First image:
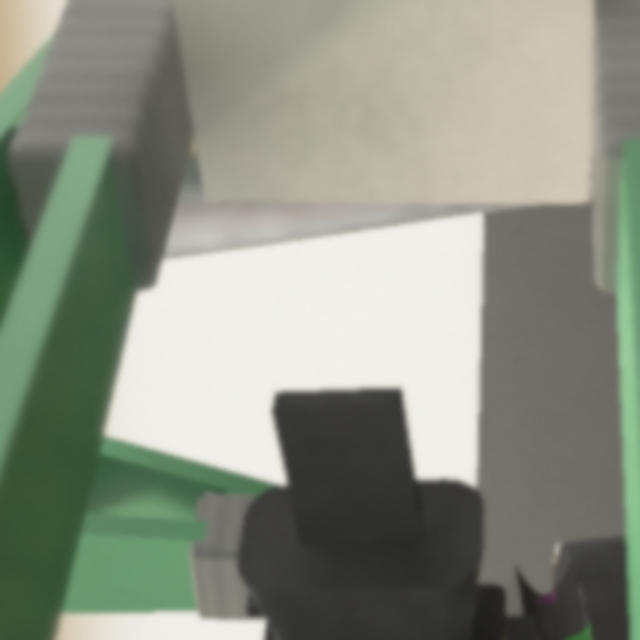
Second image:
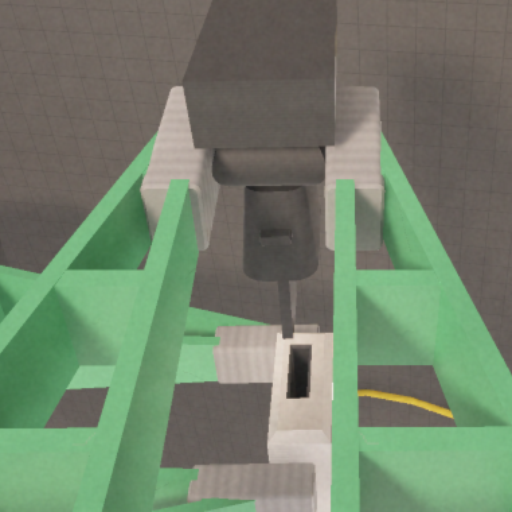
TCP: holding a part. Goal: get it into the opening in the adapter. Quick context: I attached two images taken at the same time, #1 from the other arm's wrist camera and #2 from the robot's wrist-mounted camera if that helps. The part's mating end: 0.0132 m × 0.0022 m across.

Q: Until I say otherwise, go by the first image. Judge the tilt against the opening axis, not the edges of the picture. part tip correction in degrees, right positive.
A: 3

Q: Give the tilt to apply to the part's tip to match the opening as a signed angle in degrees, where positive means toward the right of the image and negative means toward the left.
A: +3°

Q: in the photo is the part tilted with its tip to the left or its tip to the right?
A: left

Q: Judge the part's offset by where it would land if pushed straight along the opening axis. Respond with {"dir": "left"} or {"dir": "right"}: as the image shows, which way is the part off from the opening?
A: {"dir": "left"}

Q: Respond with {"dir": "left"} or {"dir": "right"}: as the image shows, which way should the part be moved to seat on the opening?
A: {"dir": "right"}
